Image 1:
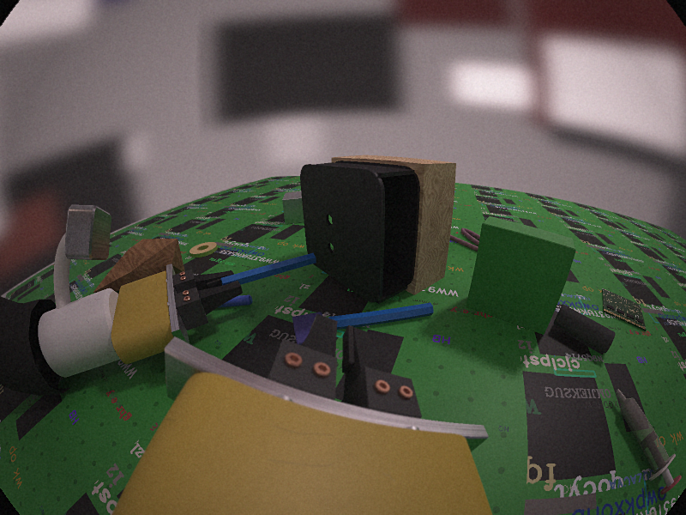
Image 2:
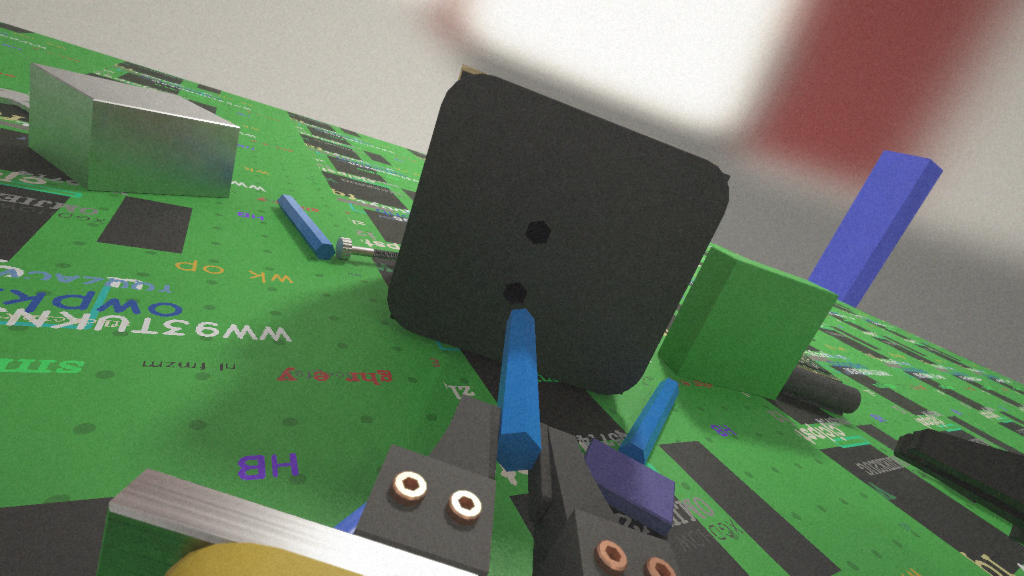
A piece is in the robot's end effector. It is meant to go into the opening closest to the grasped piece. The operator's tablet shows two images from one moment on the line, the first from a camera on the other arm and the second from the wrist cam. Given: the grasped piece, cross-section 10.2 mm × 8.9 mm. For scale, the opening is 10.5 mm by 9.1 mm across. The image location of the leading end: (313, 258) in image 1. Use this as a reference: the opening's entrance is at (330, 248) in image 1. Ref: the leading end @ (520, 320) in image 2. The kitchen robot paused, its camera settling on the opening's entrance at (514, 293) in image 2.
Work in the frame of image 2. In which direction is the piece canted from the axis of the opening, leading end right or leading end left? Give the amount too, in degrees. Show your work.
Leading end at (520, 320)
50 mm back along its center line: (518, 383)
If it were straight, that would be at (519, 391)
The difference has a component of 1.1 px left
At about 3.77 px/mm, that's 1.1 / 3.77 = 0.3 mm
Its tail end leans asin(0.3 / 50) = 0° that way
Answer: 0 degrees
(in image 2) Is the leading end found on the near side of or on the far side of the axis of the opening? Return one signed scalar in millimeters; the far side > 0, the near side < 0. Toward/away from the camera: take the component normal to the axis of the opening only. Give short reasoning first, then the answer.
Image 2: leading end at (520, 320), opening at (514, 293)
Image 1: leading end at (313, 258), opening at (330, 248)
Let g be the gap along the axis, d the offset away from image 2's camera, and s the offset to the right in image 2
s ≈ 2.5 mm
In image 2 it looks 9.7 mm out along the axis: 0.32 g + 0.95 d - 0.02 s = 9.7
In image 1 it looks 17.0 mm out along the axis: 0.87 g + 0.08 d - 0.49 s = 17.0
Solving: g = 20.6 mm, d = 3.3 mm
Answer: 3.3
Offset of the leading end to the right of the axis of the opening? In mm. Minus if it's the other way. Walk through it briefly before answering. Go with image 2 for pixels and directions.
Leading end at (520, 320), opening at (514, 293)
Gap along the axis ≈ 20.6 mm
Pushed straight in, it lands at (520, 301)
Its miss has a component of 6.2 px right
Scale that way ≈ 2.45 px/mm
Offset = 6.2 / 2.45 = 2.5 mm
Answer: 2.5
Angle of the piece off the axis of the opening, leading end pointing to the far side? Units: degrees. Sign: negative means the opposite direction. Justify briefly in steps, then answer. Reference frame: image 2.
Leading end at (520, 320)
50 mm back along its center line: (518, 383)
If it were straight, that would be at (519, 391)
The difference has a component of 7.4 px to the near side
At about 3.33 px/mm, that's 7.4 / 3.33 = 2.2 mm
Its tail end leans asin(2.2 / 50) = 3° that way, so its leading end points to the far side
Answer: 3
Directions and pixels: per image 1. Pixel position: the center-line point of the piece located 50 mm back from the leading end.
(258, 273)
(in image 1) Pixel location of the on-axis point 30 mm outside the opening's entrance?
(301, 257)
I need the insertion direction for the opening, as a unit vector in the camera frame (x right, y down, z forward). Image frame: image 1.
[0.81, -0.28, 0.52]
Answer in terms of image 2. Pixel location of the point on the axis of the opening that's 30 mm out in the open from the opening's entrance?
(513, 321)
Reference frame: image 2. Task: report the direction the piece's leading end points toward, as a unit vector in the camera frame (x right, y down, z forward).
[0.01, -0.28, 0.96]
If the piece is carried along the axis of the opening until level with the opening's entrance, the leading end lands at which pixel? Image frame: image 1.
(333, 251)
